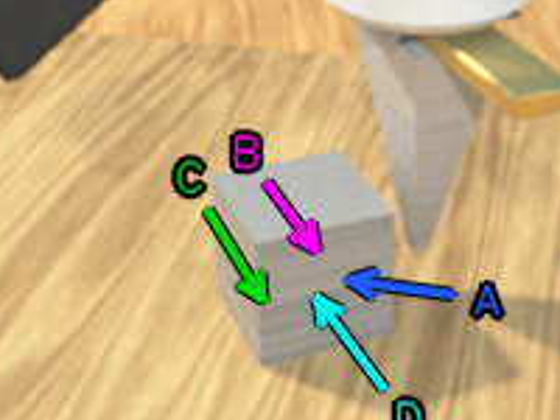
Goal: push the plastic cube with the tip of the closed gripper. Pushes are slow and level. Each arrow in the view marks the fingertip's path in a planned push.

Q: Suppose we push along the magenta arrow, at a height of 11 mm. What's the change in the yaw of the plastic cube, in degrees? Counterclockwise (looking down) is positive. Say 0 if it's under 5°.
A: -7
